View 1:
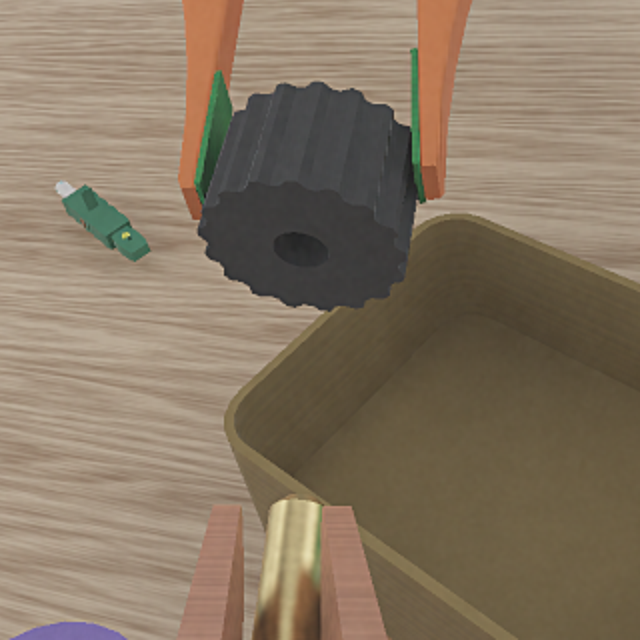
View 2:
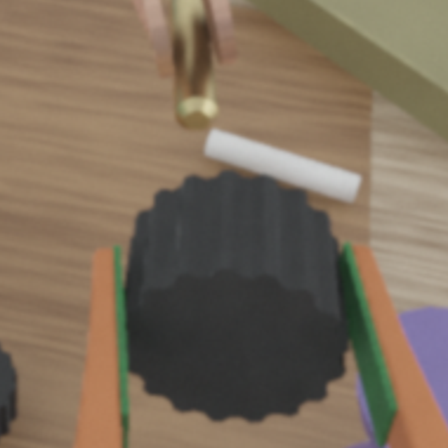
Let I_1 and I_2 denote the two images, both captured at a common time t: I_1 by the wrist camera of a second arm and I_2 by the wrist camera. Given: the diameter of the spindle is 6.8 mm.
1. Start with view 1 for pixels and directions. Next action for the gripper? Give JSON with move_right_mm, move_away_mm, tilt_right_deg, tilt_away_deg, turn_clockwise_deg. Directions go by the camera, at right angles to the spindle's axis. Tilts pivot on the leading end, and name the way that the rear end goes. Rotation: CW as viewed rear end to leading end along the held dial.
{"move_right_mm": 4.0, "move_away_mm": 4.0, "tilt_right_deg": -5, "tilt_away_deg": 4, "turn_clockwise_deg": 0}
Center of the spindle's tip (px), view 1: (302,502)
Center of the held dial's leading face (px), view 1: (300,250)
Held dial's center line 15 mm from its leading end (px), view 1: (322,159)
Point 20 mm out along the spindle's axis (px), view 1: (321,345)
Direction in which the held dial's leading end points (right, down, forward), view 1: [-0.21, 0.74, -0.64]
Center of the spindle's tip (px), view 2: (196,120)
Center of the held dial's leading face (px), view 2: (233,248)
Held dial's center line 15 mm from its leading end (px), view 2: (231,341)
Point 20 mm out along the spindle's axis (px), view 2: (203,213)
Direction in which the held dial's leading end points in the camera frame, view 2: [0.13, -0.56, 0.82]
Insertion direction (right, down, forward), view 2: [0.04, -0.59, 0.80]
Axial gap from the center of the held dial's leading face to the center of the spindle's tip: 30.8 mm
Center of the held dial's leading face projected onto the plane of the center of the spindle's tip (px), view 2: (217,96)
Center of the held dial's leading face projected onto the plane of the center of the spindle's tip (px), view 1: (267,479)
